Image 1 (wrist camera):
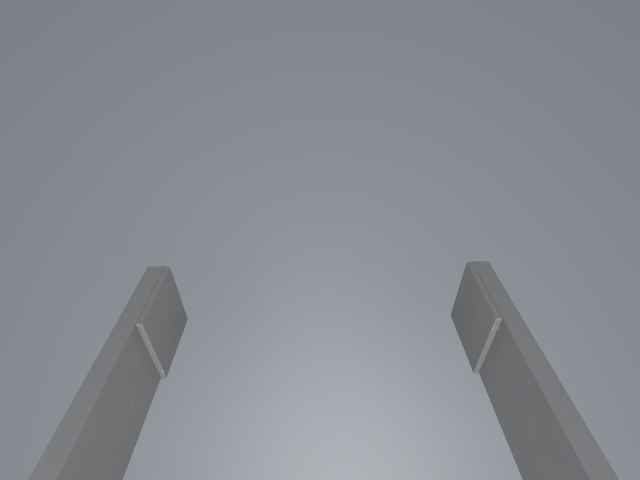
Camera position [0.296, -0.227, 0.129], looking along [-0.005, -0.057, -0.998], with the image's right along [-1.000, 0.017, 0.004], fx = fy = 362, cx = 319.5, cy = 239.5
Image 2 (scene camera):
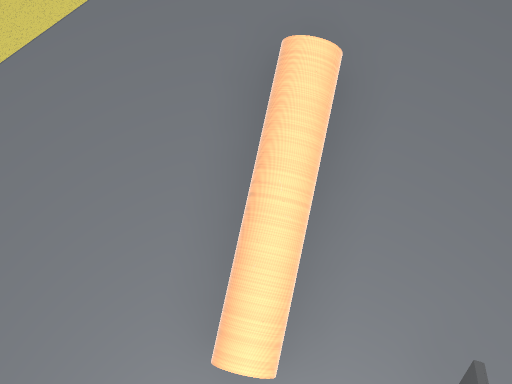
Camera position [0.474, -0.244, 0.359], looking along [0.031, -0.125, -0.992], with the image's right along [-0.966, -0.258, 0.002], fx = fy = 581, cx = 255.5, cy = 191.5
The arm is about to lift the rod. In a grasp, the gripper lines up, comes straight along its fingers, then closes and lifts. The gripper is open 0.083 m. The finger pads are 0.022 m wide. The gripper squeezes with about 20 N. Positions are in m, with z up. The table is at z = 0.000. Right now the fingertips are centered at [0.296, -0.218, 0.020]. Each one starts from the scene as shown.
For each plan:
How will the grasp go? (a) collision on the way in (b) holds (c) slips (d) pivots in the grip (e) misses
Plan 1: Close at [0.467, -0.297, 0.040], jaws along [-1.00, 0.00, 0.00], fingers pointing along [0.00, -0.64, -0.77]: c
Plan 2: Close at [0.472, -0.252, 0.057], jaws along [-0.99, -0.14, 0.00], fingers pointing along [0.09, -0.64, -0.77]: e
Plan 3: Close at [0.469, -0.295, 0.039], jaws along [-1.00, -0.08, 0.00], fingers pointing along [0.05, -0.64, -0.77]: c
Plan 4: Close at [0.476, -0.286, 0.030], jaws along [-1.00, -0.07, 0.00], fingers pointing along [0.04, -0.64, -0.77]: b
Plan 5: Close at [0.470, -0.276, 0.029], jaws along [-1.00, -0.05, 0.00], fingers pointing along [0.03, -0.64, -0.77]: b
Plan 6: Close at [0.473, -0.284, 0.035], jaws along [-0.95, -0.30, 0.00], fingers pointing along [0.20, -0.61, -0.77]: c
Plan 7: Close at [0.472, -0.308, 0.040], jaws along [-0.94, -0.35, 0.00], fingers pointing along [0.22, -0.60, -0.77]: c
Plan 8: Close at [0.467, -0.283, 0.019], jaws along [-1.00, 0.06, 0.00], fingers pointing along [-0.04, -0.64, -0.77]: b
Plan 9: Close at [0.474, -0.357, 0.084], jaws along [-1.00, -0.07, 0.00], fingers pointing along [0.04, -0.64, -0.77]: e
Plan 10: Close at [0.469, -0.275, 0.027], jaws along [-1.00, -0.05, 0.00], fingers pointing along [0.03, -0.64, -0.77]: b
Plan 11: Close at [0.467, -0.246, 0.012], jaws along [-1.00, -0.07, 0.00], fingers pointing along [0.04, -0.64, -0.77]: b
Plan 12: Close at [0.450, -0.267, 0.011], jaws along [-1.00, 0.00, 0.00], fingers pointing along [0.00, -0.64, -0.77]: b
